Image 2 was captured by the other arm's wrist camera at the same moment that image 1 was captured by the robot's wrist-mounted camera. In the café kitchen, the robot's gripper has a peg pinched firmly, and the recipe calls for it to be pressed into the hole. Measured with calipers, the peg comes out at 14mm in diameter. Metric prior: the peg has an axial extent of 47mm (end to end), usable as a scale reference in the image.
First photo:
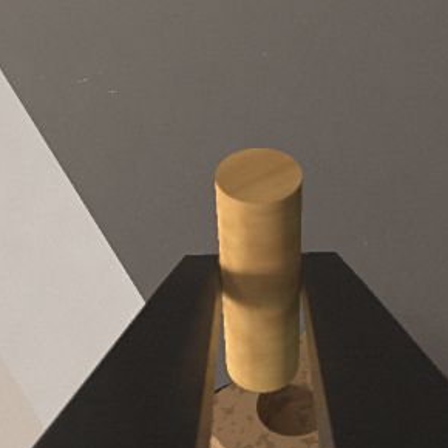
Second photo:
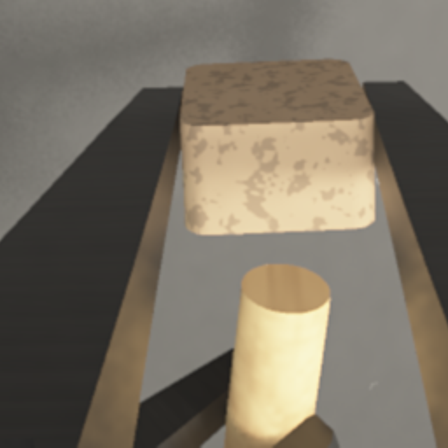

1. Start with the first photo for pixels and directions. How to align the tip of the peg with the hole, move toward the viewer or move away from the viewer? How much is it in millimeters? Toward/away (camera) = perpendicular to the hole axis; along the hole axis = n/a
1 mm away
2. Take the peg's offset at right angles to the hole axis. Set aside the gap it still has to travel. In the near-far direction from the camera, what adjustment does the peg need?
Move it farther from the camera.
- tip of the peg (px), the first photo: (262, 362)
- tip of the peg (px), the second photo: (285, 288)
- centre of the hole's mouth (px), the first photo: (297, 401)
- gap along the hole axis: 15 mm
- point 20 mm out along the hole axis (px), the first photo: (279, 335)
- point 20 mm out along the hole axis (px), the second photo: (278, 305)
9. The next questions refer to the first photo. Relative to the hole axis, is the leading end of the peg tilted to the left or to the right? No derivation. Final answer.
left
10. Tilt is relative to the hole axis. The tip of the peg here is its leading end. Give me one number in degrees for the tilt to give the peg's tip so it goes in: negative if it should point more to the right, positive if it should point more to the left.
-9.7°
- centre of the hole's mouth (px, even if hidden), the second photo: (274, 187)
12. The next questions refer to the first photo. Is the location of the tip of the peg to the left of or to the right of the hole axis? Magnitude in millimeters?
4 mm left
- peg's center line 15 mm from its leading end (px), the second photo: (275, 368)
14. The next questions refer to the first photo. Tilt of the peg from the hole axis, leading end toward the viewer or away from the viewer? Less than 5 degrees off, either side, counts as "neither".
neither
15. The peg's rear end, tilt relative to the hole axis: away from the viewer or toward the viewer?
toward
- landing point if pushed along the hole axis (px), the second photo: (283, 197)
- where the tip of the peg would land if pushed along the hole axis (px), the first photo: (277, 410)
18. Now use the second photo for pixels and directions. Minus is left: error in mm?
1 mm
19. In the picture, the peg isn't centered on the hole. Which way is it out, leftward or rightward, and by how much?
Rightward, 1 mm
